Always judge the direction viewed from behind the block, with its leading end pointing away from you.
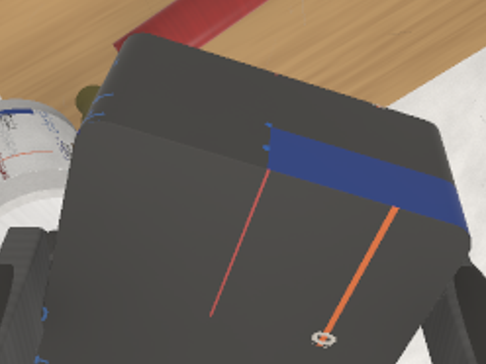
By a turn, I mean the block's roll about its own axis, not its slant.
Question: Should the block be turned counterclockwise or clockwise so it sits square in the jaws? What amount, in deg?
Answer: counterclockwise, 16°

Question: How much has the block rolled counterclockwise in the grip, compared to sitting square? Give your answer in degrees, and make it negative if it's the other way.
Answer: -16
